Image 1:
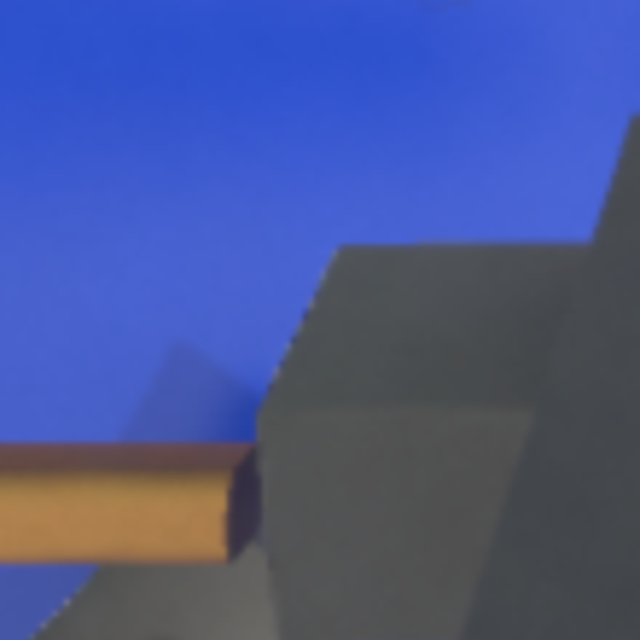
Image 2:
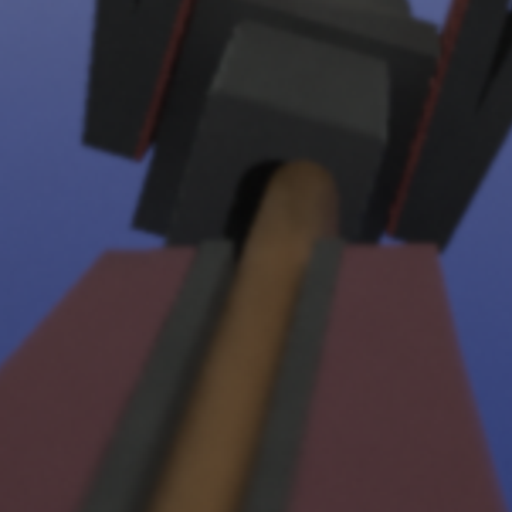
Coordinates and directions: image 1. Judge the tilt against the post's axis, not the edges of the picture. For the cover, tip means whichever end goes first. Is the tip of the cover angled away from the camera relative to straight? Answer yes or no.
yes

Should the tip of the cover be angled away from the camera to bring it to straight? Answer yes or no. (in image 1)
no

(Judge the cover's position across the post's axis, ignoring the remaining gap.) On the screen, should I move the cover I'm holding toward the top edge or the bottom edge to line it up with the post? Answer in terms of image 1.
bottom
